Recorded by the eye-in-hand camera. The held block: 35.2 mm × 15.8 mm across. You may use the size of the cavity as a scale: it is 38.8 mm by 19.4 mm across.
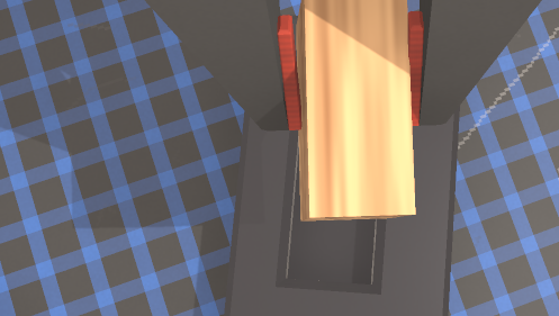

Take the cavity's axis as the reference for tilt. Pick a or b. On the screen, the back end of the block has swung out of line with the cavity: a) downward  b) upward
a

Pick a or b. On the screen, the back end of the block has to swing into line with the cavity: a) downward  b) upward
b

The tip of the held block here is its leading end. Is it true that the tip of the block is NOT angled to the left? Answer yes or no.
no

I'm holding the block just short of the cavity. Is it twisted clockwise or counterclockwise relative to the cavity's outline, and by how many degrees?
Counterclockwise, 6.3 degrees.

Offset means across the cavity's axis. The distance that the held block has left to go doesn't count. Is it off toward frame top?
Yes

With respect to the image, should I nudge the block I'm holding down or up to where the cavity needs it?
down

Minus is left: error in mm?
0.8 mm

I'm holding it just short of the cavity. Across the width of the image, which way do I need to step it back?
To the left.
